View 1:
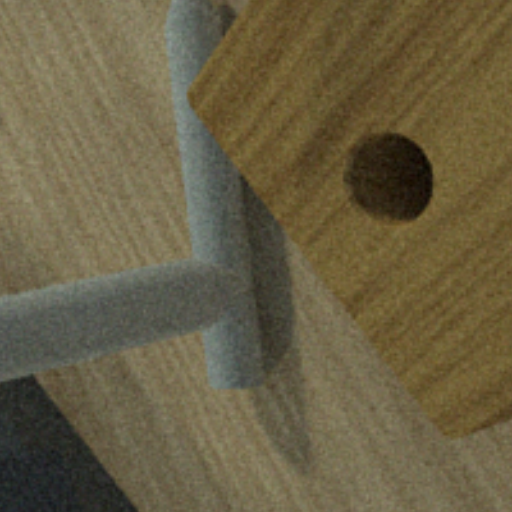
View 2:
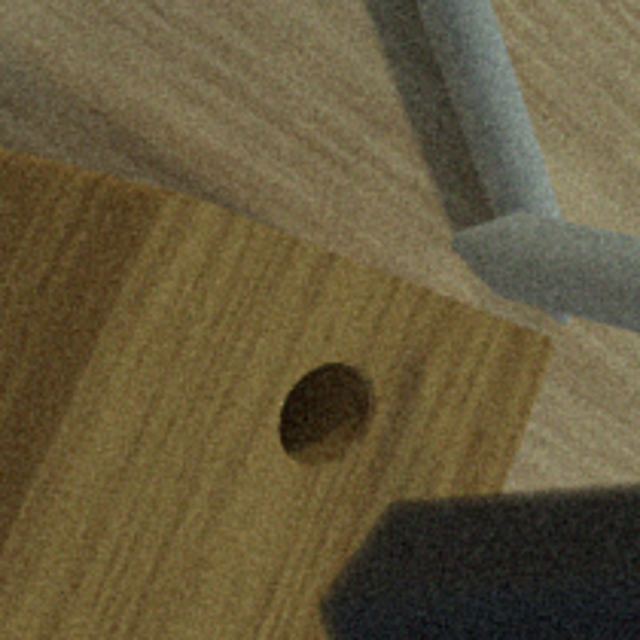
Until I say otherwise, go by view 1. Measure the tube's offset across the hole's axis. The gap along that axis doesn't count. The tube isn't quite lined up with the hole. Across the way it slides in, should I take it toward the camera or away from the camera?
toward
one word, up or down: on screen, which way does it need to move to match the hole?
up
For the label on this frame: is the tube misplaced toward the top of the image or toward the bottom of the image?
Bottom
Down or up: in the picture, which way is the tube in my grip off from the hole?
down
